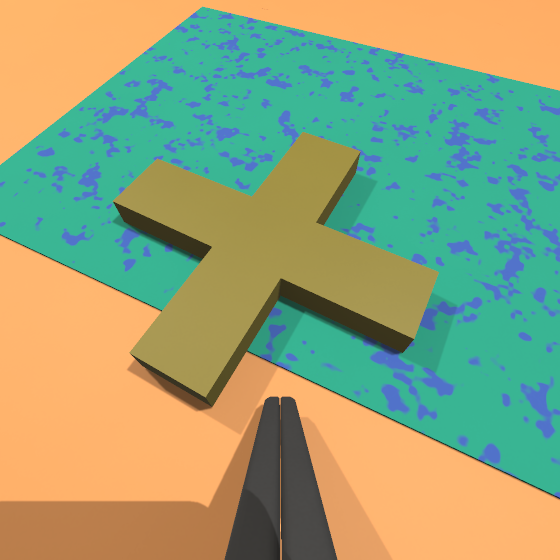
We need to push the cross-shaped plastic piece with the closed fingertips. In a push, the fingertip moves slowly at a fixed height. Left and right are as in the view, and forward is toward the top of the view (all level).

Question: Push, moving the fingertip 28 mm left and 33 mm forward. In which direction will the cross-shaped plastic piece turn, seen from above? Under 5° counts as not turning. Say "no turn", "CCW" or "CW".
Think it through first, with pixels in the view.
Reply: The push goes from (280, 404) to (197, 303).
In the view, it goes mostly up.
The center of mass is at (265, 244).
The push's line passes left of the center of mass.
Pushing up, left of the center of mass, turns it clockwise.
Answer: CW

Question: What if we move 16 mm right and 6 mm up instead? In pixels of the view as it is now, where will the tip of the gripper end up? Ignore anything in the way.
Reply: (337, 398)

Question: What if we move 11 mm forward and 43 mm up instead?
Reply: (279, 305)

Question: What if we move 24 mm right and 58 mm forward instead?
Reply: (344, 245)

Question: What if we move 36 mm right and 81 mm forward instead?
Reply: (367, 200)

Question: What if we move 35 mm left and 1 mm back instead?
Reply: (160, 408)
